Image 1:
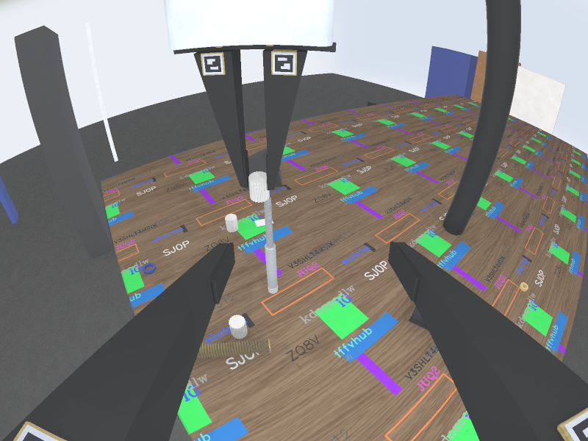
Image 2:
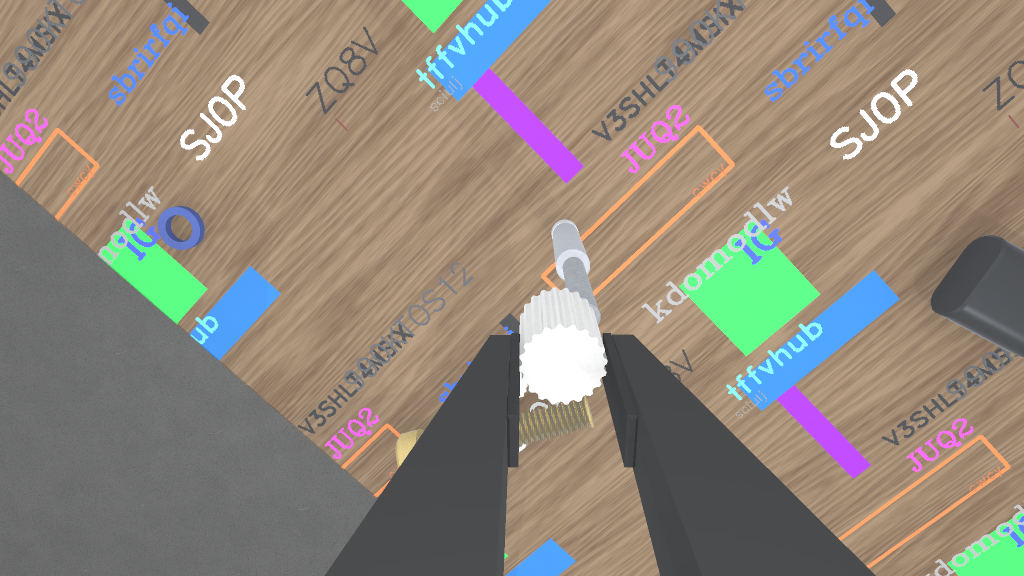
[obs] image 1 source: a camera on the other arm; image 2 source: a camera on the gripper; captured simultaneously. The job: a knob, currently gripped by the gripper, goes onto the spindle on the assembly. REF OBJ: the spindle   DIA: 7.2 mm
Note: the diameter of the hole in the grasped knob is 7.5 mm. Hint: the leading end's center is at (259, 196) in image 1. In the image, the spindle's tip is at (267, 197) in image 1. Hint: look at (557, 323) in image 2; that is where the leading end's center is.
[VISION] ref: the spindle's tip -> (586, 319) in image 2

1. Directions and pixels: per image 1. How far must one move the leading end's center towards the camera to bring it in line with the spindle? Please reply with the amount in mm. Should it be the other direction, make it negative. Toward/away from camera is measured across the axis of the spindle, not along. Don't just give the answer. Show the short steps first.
Image 1: leading end at (259, 196), spindle at (267, 197)
Image 2: leading end at (557, 323), spindle at (586, 319)
Let g be the gap along the axis, d the offset away from image 1's camera, and s the offset to the right in image 1
s ≈ -6.9 mm
In image 1 it looks 1.3 mm out along the axis: 0.84 g + 0.55 d + 0.01 s = 1.3
In image 2 it looks -0.7 mm out along the axis: 0.3 g - 0.95 d = -0.7
Solving: g = 1.0 mm, d = 1.0 mm
Answer: 1.0
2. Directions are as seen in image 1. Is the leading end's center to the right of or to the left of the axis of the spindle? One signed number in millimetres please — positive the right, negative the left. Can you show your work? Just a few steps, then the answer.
Leading end at (259, 196), spindle at (267, 197)
Gap along the axis ≈ 1.0 mm
Pushed straight on, it lands at (259, 197)
Its miss has a component of 7.3 px to the left
Scale that way ≈ 1.07 px/mm
Offset = 7.3 / 1.07 = 6.8 mm
Answer: -6.8
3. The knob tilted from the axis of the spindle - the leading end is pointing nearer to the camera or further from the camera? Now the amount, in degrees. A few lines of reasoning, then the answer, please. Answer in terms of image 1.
Leading end at (259, 196)
20 mm back along its center line: (258, 179)
If it were straight, that would be at (258, 177)
The difference has a component of 1.1 px nearer to the camera
At about 0.55 px/mm, that's 1.1 / 0.55 = 2.0 mm
Its back end leans asin(2.0 / 20) = 6° that way, so its leading end points further from the camera
Answer: 6° further
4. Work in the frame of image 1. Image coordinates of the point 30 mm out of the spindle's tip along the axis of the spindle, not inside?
(265, 169)
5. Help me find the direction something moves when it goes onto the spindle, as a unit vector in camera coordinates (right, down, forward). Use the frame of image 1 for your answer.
[0.00, 0.79, 0.61]
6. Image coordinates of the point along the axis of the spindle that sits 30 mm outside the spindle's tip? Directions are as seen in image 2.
(597, 364)
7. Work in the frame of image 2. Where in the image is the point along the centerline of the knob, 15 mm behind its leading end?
(560, 349)
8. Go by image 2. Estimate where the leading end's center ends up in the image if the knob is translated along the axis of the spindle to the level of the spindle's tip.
(557, 321)
